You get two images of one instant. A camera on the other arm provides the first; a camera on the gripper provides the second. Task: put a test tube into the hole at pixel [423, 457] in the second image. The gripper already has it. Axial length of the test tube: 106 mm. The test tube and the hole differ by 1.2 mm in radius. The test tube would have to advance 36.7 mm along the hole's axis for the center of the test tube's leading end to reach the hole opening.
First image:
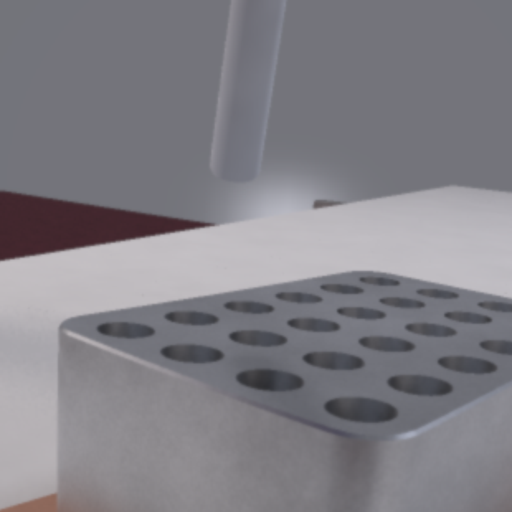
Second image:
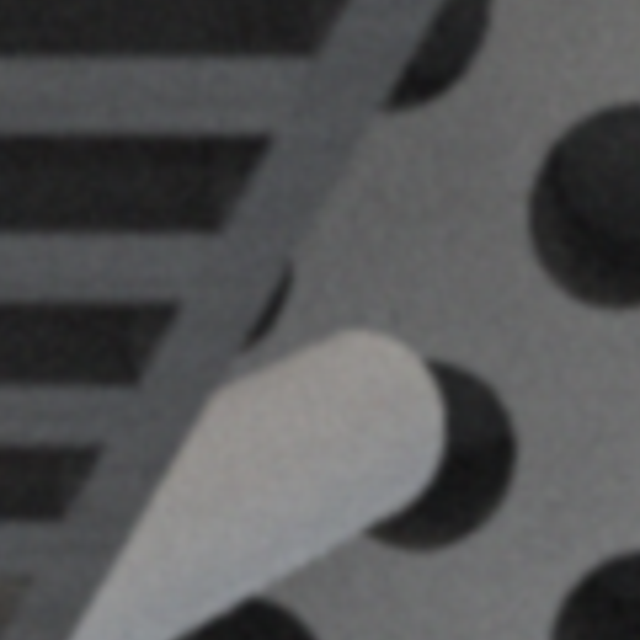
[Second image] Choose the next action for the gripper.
Tilt the test tube's back end 20° right and 5° up in the image, pivoting on its leading end. Move the test tube 1.0 mm right and 8.0 mm down in the image. Then guide it straight in.
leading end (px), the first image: x=234, y=172
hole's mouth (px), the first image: x=258, y=338
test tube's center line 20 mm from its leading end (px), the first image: x=246, y=86
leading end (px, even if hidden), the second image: x=368, y=421
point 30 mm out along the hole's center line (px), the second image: x=384, y=536
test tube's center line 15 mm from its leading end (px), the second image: x=255, y=481
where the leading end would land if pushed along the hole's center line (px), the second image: x=419, y=339
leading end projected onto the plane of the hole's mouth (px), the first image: x=222, y=335

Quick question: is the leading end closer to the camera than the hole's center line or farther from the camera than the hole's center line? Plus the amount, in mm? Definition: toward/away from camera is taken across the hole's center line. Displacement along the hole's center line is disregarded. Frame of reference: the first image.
0.4 mm closer

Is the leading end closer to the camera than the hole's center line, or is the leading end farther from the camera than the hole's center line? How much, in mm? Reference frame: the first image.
0.4 mm closer

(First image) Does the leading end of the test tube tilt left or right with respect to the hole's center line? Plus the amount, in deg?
4° left

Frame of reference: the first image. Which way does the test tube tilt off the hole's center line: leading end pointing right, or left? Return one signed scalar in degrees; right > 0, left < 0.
-4
